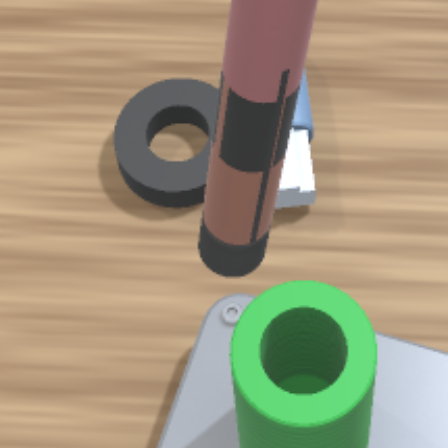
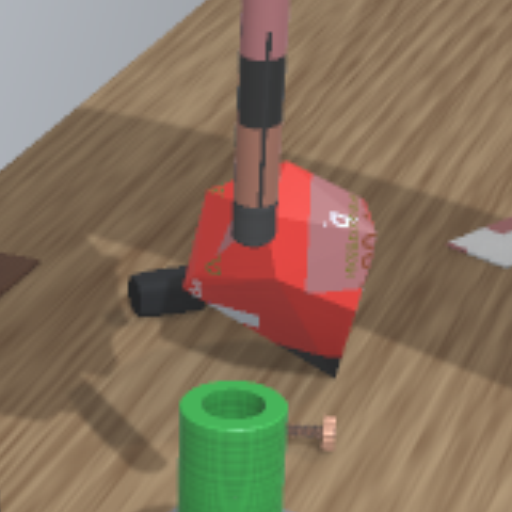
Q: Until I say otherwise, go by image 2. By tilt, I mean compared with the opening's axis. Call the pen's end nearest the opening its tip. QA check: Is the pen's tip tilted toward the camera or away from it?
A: The tip is tilted 7° away from the camera.
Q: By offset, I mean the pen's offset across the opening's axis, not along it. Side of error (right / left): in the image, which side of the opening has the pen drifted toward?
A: Right
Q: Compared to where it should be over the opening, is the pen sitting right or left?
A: right
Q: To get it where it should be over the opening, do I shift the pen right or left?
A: left
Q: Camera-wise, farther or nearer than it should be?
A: Farther
